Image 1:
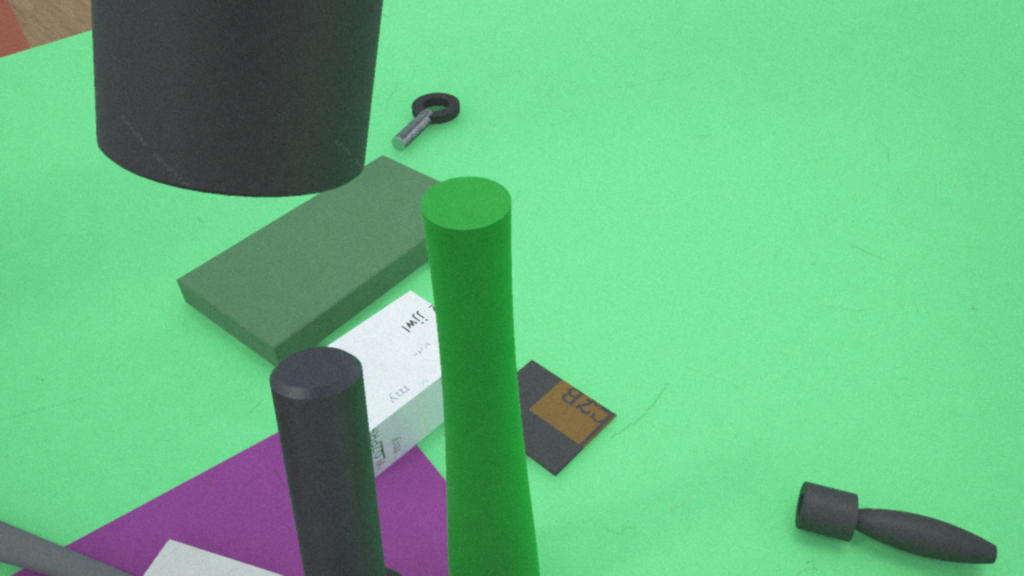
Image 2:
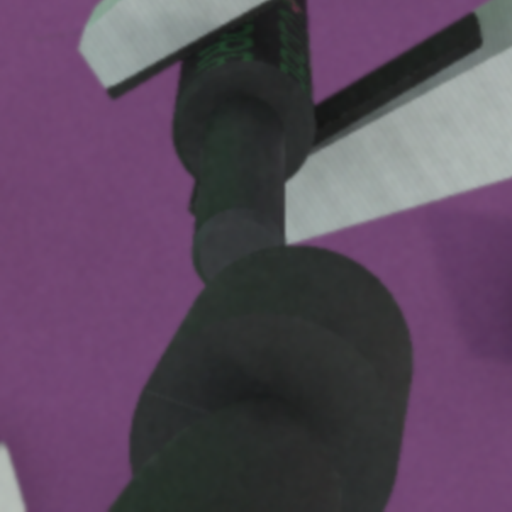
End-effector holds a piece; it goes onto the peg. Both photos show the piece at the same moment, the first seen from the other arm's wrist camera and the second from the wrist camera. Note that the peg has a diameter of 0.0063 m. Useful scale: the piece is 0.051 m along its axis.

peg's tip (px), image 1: (315, 366)
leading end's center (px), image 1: (238, 152)
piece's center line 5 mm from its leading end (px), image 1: (241, 62)
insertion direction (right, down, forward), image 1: [0.01, 0.89, 0.46]
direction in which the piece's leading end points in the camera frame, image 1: [-0.19, 0.88, 0.43]
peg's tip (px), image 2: (238, 255)
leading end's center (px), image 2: (295, 360)
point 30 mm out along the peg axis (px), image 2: (229, 493)
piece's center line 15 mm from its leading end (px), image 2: (262, 453)
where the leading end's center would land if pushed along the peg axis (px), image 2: (292, 248)
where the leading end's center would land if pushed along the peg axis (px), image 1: (280, 393)
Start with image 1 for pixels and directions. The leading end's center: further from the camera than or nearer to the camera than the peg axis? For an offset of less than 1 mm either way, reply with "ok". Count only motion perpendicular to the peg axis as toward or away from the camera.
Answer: nearer
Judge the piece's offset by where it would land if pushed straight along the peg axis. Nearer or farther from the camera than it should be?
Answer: nearer
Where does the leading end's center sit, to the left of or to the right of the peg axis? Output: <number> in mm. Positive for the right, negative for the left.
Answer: -2.5
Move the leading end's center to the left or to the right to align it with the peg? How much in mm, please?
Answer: 2.5 mm right
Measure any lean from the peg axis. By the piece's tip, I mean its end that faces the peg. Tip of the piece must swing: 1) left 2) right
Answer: 2
